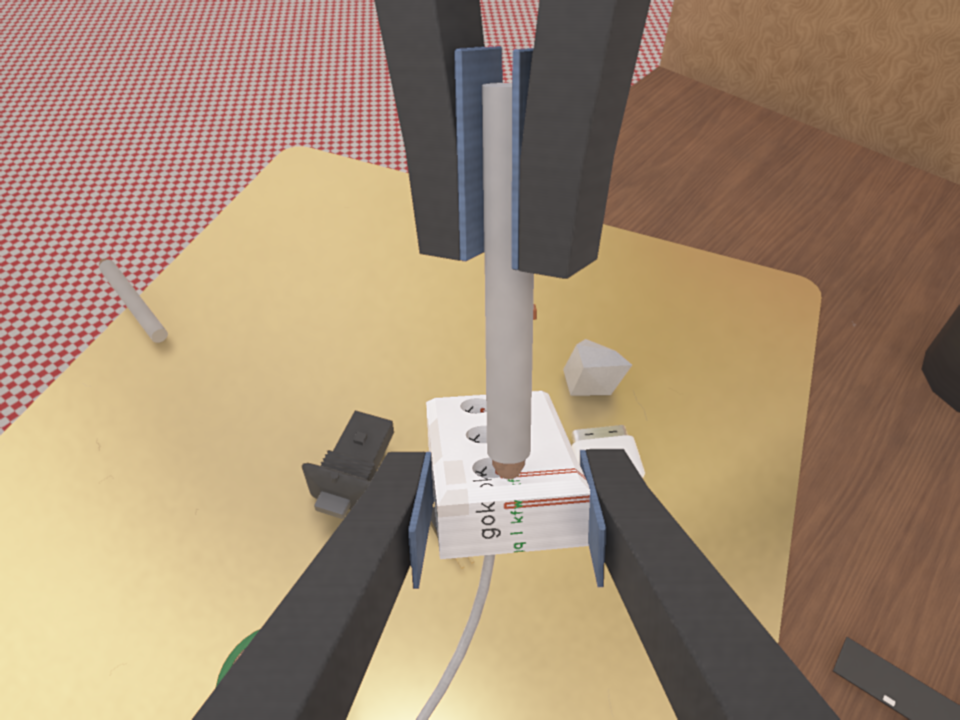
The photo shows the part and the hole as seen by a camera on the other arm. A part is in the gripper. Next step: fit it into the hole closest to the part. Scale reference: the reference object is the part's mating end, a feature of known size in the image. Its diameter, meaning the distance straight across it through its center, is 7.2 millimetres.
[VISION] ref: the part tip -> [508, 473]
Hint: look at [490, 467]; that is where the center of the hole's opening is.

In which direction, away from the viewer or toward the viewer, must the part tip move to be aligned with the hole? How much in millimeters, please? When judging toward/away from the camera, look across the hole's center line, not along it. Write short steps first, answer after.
Tip at [508, 473], hole at [490, 467]
Gap along the axis ≈ 0.1 mm
Pushed straight in, it lands at [508, 474]
Its miss has a component of 6.3 px toward the viewer
Scale that way ≈ 2.62 px/mm
Offset = 6.3 / 2.62 = 2.4 mm
So: away, 2.4 mm

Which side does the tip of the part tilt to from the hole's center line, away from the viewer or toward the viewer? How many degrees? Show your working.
Tip at [508, 473]
50 mm back along its center line: [509, 245]
If it were straight, that would be at [509, 245]
The difference has a component of 0.0 px away from the viewer
At about 1.53 px/mm, that's 0.0 / 1.53 = 0.0 mm
Its tail end leans asin(0.0 / 50) = 0° that way
So: 0°

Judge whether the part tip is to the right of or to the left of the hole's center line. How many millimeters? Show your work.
Tip at [508, 473], hole at [490, 467]
Gap along the axis ≈ 0.1 mm
Pushed straight in, it lands at [508, 474]
Its miss has a component of 17.8 px to the right
Scale that way ≈ 4.65 px/mm
Offset = 17.8 / 4.65 = 3.8 mm
So: right, 3.8 mm
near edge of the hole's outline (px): [490, 478]
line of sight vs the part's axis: 56°
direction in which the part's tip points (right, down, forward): [0.01, 0.91, 0.42]
